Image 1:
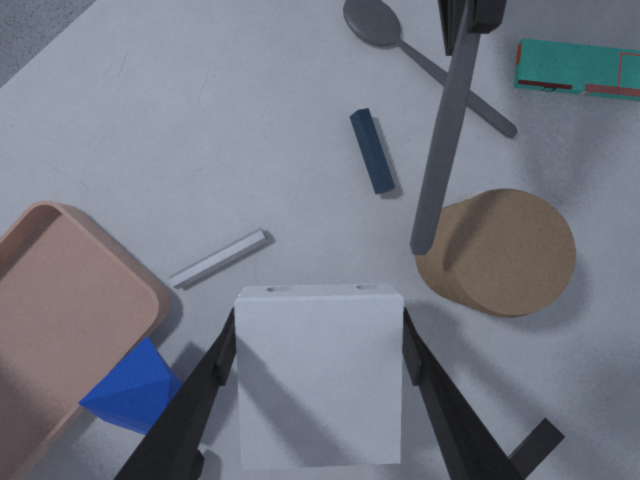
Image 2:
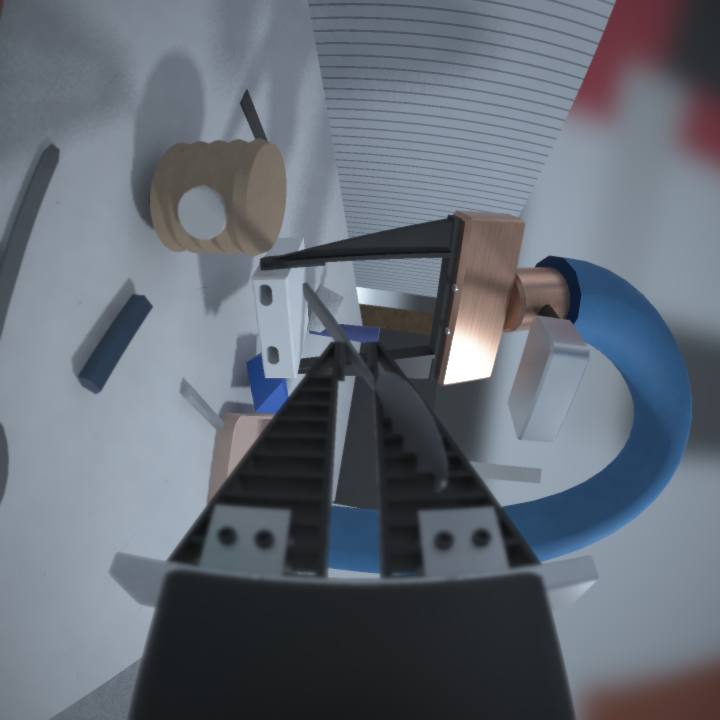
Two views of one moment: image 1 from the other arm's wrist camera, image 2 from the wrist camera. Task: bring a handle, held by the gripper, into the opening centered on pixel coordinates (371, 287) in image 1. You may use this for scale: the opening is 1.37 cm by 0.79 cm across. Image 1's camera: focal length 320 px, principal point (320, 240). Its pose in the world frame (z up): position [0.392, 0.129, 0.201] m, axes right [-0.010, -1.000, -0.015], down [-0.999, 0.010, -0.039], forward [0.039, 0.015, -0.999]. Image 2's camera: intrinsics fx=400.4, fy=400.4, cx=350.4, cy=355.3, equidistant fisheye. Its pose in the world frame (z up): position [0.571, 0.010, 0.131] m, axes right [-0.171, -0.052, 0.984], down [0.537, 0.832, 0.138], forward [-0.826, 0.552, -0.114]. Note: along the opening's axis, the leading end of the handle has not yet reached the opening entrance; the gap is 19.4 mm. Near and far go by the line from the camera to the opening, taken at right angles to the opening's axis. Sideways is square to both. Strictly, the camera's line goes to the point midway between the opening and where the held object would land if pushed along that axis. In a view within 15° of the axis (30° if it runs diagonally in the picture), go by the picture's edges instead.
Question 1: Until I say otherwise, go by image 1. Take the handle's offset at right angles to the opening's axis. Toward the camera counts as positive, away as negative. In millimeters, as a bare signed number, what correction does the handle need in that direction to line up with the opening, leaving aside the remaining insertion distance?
-21.2
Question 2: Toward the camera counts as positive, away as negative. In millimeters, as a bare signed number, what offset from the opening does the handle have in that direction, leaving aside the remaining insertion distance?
21.2
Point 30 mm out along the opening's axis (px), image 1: (371, 222)
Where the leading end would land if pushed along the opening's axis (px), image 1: (417, 303)
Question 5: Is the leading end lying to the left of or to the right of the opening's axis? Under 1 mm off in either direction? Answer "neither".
Right
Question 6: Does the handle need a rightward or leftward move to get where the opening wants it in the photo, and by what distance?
Leftward, 19.1 mm
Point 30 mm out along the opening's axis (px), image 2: (254, 320)
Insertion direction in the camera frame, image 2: [0.01, -0.55, 0.83]
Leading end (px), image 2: (304, 287)
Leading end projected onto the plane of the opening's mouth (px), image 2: (308, 273)
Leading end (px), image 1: (418, 254)
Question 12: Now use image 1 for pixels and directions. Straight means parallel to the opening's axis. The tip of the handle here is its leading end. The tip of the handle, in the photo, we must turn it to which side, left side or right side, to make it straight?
right
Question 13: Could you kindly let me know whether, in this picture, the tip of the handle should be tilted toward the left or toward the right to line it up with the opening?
The tip should be tilted toward the right.
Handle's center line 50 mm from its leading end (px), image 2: (333, 328)
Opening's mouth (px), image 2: (265, 295)
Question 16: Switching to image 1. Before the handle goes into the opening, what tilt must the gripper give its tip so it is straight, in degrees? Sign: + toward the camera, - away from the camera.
+19°
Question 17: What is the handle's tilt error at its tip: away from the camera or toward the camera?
The tip is off by 19° away from the camera.
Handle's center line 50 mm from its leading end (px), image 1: (451, 112)
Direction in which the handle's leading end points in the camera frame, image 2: [-0.34, -0.47, 0.81]
